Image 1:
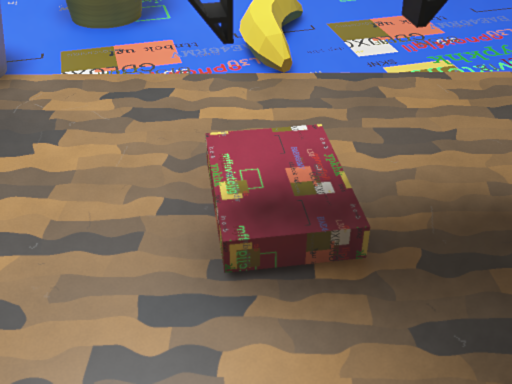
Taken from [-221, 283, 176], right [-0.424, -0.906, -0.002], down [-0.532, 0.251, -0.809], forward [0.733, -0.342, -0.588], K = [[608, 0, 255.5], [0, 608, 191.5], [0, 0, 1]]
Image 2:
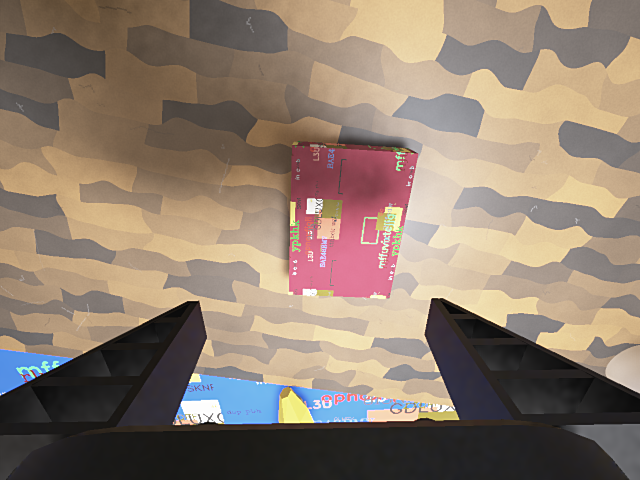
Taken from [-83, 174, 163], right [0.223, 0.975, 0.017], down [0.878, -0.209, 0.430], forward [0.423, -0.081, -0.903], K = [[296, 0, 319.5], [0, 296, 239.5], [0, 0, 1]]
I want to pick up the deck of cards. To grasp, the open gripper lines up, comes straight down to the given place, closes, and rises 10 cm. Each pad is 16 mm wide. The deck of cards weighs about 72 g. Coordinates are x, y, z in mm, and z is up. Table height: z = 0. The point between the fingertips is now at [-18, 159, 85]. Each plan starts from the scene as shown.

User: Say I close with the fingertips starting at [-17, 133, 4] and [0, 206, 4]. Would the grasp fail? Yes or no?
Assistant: No

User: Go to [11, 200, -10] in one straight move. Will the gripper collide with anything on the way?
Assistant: Yes.

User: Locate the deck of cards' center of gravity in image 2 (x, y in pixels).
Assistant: [345, 225]

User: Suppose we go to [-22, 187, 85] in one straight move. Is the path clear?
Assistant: Yes

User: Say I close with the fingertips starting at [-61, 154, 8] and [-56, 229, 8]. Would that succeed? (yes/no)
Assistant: no

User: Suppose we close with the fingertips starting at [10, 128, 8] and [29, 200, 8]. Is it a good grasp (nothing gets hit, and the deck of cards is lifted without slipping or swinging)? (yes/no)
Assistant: yes
